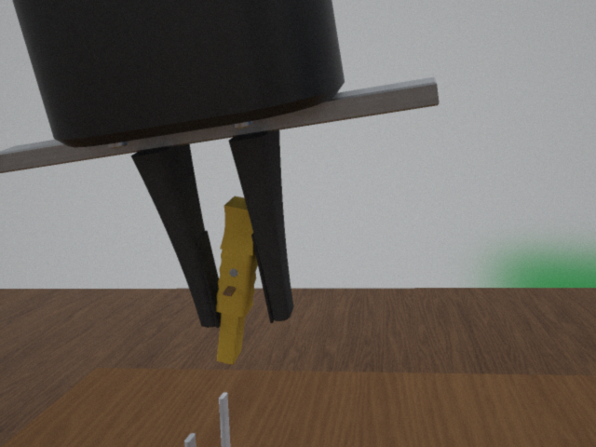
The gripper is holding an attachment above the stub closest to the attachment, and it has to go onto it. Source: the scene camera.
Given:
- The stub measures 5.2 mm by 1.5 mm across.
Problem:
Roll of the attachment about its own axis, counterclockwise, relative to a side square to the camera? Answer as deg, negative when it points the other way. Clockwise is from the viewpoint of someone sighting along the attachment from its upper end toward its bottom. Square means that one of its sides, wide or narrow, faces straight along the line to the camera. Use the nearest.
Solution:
-14.0
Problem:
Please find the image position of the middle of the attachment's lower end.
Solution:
(229, 356)
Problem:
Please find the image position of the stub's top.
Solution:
(223, 395)
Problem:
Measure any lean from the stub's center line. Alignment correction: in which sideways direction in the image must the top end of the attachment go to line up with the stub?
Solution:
Left
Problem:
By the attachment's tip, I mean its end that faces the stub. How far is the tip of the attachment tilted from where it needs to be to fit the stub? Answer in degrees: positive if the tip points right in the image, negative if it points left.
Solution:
-7.9°
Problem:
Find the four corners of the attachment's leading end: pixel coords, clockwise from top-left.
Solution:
(225, 347), (241, 351), (233, 365), (216, 361)
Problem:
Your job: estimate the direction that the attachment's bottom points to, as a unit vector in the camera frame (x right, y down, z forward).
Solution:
[-0.13, 0.93, 0.33]
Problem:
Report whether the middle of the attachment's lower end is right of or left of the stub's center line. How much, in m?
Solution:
0.003 m right
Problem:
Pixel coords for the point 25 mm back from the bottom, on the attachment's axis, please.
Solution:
(236, 286)
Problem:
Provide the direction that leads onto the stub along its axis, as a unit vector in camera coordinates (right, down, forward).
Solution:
[0.04, 0.99, 0.14]
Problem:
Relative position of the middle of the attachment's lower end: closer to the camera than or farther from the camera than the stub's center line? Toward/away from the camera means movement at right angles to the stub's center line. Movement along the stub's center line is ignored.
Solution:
farther
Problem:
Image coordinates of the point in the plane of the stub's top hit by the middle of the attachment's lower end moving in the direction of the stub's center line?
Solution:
(230, 383)
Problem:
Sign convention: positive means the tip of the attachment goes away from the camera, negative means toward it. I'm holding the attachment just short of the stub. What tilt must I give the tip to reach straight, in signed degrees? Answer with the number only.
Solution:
-12.6
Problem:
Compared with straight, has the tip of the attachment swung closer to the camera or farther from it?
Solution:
farther
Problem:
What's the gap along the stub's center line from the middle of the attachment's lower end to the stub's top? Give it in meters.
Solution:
0.009 m
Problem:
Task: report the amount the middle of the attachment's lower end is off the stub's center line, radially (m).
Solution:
0.009
